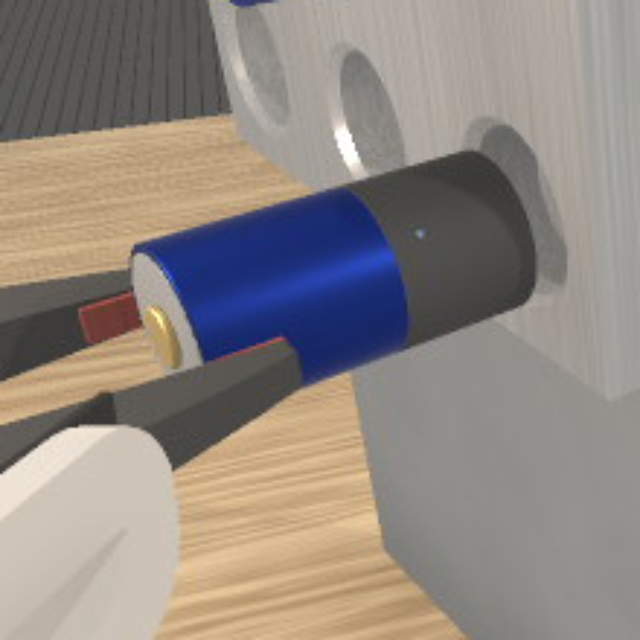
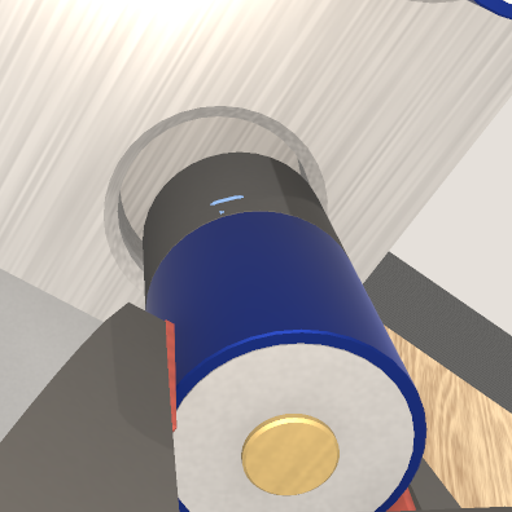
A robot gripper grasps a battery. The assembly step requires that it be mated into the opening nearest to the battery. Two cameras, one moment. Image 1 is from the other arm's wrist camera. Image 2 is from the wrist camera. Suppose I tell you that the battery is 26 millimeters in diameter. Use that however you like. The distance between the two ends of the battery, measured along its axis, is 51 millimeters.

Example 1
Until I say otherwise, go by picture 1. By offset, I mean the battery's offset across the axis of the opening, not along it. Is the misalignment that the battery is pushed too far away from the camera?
No
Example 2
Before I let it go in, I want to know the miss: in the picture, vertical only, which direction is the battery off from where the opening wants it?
Down
